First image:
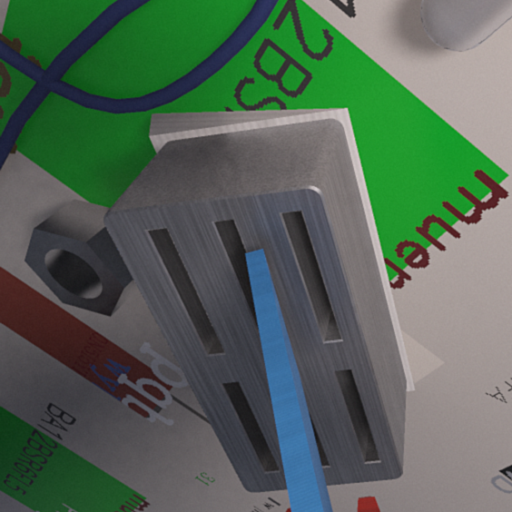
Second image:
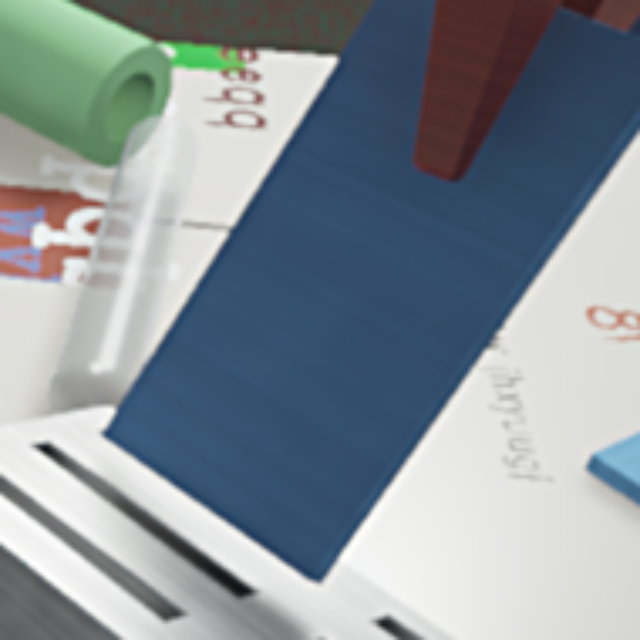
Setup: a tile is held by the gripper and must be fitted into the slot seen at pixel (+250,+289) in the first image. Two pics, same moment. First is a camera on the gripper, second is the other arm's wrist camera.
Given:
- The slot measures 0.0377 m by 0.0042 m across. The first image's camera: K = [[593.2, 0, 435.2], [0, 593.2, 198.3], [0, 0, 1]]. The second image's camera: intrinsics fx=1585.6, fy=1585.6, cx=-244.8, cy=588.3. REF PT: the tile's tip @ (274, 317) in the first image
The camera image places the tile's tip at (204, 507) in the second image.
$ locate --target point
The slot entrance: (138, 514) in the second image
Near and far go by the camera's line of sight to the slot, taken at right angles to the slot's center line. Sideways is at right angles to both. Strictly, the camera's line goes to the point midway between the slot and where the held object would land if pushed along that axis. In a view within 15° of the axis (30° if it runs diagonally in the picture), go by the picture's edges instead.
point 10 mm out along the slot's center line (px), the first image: (238, 320)
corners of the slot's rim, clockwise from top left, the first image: (213, 222), (232, 220), (282, 347), (265, 349)
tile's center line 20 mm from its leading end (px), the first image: (287, 378)
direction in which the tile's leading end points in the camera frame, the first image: [-0.36, -0.44, 0.82]
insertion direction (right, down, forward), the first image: [-0.01, -0.52, 0.85]
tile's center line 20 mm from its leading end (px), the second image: (292, 374)
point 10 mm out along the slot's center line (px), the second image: (166, 449)
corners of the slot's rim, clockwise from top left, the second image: (29, 444), (49, 440), (258, 590), (238, 597)
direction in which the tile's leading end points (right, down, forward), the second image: [-0.48, 0.83, 0.29]
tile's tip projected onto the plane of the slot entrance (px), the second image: (193, 532)
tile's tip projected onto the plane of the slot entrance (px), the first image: (277, 306)
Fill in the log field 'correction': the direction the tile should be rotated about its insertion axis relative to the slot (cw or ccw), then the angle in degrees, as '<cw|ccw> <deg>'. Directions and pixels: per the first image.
ccw 3
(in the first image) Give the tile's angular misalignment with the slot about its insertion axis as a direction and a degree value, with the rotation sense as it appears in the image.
clockwise 3 deg
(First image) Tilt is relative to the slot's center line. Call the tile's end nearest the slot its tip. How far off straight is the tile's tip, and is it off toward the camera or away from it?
12°, away from the camera
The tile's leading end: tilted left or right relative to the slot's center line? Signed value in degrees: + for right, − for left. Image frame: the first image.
-17
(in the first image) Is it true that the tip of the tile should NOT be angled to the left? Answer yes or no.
yes
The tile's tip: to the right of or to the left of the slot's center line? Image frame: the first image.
right
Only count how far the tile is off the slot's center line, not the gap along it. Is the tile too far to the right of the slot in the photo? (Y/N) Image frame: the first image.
Y
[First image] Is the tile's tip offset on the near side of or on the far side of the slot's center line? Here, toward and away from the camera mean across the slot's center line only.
far side
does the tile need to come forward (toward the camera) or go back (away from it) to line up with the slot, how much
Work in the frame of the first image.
forward, 2.5 mm
